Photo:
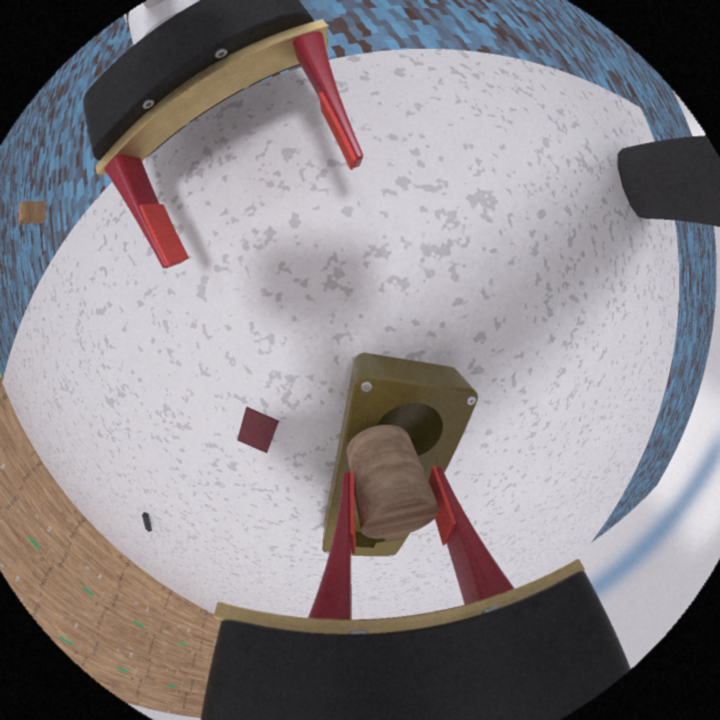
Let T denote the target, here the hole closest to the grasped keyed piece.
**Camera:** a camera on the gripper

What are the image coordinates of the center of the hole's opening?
(409, 433)
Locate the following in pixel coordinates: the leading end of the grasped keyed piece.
(378, 448)
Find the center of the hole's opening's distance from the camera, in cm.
13.8 cm
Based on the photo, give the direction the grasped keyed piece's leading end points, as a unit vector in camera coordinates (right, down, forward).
[-0.16, -0.48, 0.86]
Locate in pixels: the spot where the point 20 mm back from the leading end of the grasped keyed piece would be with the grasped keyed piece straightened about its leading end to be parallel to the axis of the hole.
(382, 475)
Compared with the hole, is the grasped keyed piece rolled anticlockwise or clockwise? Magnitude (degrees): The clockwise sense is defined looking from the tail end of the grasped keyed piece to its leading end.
11° anticlockwise
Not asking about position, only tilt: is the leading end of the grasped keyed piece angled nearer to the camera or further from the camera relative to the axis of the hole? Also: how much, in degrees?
10° nearer
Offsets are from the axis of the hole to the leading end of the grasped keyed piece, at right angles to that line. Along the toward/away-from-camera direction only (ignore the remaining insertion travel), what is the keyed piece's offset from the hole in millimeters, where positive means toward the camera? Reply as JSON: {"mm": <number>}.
{"mm": -1.8}
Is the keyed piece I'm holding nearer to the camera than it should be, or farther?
It's farther than it should be.
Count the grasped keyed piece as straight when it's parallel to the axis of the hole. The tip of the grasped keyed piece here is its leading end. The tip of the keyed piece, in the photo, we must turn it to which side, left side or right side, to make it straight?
right
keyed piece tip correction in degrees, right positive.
5
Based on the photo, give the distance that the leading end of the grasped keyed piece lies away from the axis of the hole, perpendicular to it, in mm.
17.4
